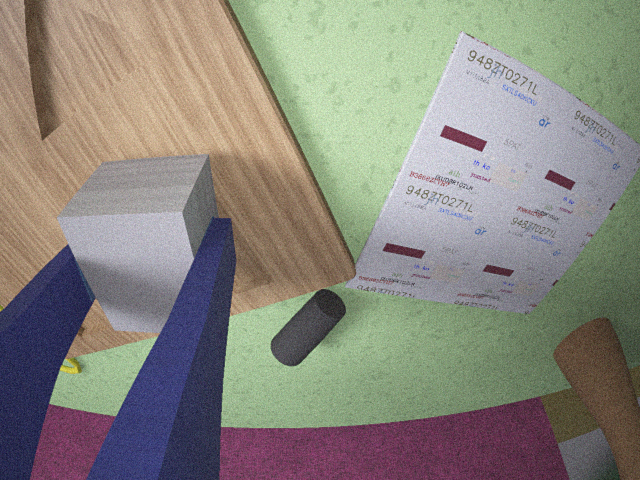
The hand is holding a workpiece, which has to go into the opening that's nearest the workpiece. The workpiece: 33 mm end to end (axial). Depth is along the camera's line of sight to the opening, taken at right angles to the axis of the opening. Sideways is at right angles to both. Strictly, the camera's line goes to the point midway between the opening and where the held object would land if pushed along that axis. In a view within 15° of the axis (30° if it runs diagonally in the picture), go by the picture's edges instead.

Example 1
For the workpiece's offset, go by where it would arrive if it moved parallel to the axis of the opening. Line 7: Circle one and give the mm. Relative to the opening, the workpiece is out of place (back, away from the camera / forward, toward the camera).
Forward, toward the camera, 17.1 mm
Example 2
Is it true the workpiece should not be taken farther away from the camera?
No
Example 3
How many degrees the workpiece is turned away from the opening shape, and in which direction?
23° clockwise
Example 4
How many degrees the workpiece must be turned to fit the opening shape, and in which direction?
23° counterclockwise
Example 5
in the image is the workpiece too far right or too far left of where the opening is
too far left
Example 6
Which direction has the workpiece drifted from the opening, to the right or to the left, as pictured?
It has drifted to the left.
